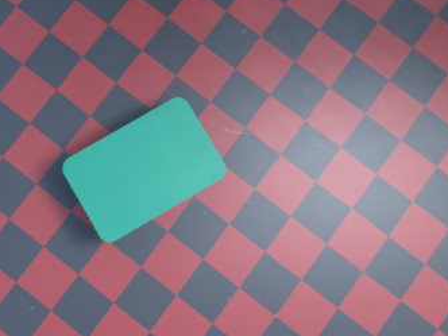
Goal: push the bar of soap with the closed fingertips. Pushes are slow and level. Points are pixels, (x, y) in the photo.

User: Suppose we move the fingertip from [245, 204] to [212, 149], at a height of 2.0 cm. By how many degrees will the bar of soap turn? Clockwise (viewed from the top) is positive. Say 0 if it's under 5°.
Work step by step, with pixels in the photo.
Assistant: In the photo, it goes mostly up.
The center of mass is at [141, 169].
The push's line passes right of the center of mass.
Pushing up, right of the center of mass, turns it counterclockwise.
Answer: -27
